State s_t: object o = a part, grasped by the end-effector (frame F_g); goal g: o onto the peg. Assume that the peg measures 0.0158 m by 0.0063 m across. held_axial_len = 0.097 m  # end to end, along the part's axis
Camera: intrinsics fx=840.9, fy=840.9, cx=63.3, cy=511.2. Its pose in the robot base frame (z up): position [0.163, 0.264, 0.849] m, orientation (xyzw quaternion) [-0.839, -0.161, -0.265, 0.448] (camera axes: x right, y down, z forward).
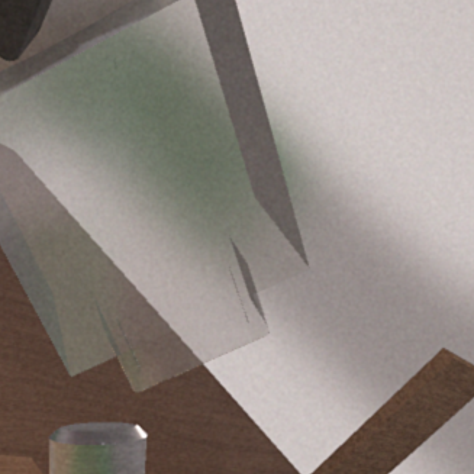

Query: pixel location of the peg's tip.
(98, 426)

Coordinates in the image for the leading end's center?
(193, 345)

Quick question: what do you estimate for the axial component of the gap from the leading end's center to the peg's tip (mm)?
14.5

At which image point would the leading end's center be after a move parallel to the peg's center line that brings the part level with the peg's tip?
(185, 433)

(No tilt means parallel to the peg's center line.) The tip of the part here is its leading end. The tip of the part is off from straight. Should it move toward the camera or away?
toward

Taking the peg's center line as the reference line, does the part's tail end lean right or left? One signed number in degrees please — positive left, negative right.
23.3

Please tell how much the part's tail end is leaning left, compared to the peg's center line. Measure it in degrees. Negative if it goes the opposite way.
23.3

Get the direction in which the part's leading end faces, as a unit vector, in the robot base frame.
[0.86, 0.17, -0.48]

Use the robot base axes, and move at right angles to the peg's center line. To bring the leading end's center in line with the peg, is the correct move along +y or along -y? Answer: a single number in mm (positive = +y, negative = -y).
1.9

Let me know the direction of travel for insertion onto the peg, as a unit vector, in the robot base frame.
[0.59, 0.00, -0.81]

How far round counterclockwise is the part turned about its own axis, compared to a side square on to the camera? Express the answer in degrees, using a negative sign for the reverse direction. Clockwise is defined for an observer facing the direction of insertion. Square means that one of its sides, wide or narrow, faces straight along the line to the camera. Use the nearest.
1.2

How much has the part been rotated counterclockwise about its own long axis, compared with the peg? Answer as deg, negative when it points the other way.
0.4

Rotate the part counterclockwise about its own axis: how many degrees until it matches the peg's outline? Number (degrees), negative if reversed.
-0.4

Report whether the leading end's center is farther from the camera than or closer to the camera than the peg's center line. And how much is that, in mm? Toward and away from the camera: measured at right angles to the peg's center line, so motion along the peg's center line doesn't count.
1.0 mm closer

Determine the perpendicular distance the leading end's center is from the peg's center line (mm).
13.8
